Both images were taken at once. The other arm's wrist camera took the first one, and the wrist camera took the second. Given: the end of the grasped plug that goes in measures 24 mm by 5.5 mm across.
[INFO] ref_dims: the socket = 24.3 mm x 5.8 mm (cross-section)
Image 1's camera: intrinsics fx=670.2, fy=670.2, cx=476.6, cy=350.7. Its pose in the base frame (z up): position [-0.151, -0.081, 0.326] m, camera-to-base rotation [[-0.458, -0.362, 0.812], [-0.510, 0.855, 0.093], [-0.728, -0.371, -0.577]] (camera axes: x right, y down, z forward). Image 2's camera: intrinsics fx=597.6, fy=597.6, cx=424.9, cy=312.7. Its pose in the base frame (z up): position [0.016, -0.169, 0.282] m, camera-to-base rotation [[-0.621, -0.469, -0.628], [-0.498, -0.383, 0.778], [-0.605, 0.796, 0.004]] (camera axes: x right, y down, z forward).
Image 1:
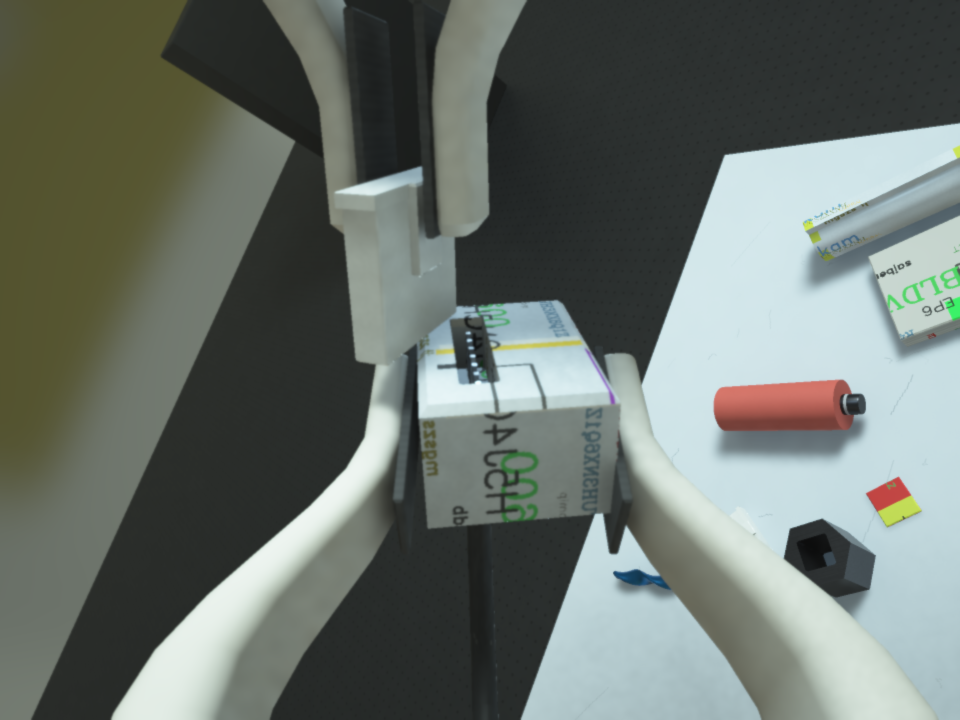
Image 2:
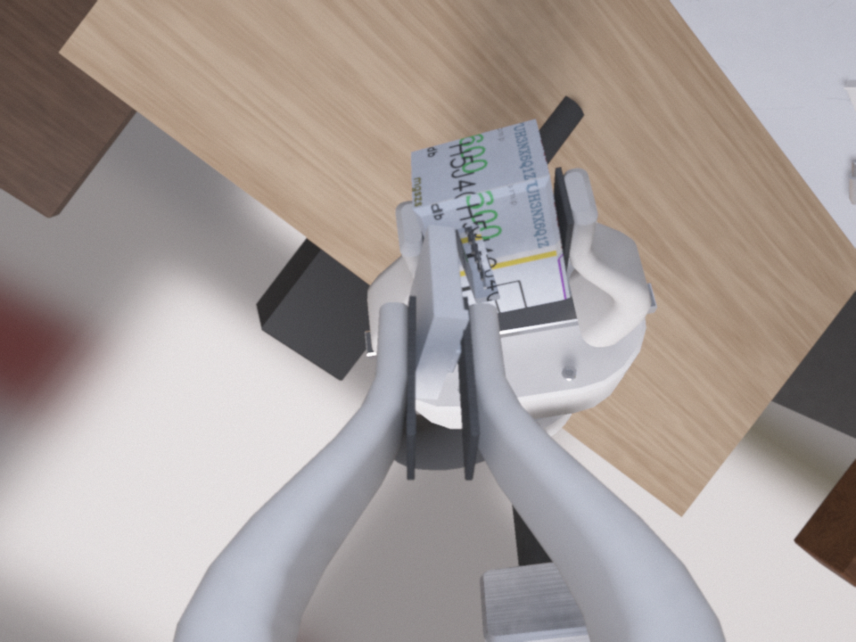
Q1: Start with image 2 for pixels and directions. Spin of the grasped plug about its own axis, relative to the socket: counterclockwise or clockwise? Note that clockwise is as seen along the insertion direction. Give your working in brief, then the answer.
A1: Across its leading end, its midline runs from [416, 266] to [442, 269]
Matched to the socket, that would run from [416, 270] to [442, 264]
So it's rolled about 28° clockwise
Answer: clockwise
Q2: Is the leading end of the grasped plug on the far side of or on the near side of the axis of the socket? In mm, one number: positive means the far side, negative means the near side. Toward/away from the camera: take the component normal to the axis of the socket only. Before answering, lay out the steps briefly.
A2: Image 2: leading end at [429, 267], socket at [476, 267]
Image 1: leading end at [410, 335], socket at [472, 347]
Let g be the gap along the axis, d the offset away from image 2's camera, and s the offset to the right in image 2
s ≈ -10.0 mm
In image 2 it looks -1.1 mm out along the axis: 0.74 g + 0.67 d + 0.04 s = -1.1
In image 1 it looks 2.2 mm out along the axis: 0.91 g - 0.41 d - 0.05 s = 2.2
Solving: g = 0.9 mm, d = -2.1 mm
Answer: -2.1
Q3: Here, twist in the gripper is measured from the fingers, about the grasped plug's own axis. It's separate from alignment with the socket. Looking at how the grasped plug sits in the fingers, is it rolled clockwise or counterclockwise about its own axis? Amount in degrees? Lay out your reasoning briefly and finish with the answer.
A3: Across its leading end, its midline runs from [416, 266] to [442, 269]
Square in the fingers, that would run from [416, 267] to [442, 267]
So it's rolled about 10° clockwise
Answer: 10° clockwise
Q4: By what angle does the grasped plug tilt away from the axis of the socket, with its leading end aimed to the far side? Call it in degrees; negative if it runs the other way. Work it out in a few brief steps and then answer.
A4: If it were straight, the grasped plug would be seen about 47° from end-on
It's seen about 46° from end-on
Its tail end leans 47 - 46 = 1° to the near side, so its leading end points to the far side
Answer: 1
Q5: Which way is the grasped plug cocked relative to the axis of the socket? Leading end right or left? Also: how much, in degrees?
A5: 1° left
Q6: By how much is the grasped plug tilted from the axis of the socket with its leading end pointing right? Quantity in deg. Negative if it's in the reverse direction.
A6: -1
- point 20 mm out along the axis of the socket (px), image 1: [467, 218]
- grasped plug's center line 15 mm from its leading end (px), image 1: [405, 241]
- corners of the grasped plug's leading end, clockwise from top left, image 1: [354, 361], [428, 309], [457, 312], [388, 367]
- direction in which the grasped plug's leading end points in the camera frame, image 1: [0.01, 0.92, 0.39]
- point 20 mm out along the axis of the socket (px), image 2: [485, 344]
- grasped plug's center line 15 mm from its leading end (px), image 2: [433, 323]
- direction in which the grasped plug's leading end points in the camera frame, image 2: [-0.04, -0.76, 0.64]
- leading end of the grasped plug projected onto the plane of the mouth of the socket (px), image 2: [429, 264]
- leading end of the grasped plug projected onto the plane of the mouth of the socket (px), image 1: [410, 340]
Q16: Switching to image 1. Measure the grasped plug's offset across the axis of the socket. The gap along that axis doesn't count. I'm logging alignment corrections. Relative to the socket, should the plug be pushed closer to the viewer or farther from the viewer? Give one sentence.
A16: It should be pushed closer to the viewer.
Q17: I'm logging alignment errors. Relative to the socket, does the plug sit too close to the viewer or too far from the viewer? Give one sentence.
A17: It sits too far from the viewer.
